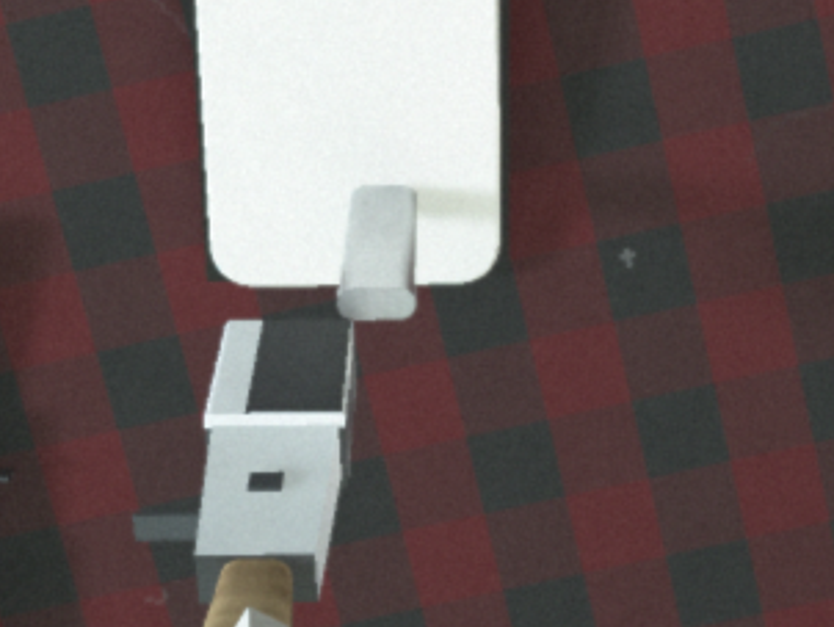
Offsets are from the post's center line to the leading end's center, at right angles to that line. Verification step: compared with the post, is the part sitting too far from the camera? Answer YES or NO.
YES

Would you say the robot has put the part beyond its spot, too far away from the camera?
Yes

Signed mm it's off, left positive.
9.8 mm

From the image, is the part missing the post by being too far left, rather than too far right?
Yes

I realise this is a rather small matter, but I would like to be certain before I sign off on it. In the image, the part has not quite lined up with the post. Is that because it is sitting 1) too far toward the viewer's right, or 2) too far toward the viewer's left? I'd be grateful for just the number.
2

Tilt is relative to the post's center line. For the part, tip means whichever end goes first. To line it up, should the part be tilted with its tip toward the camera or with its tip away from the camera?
Tilt it 5° with its tip away from the camera.

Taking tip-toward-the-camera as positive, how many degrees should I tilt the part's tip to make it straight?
-5 degrees
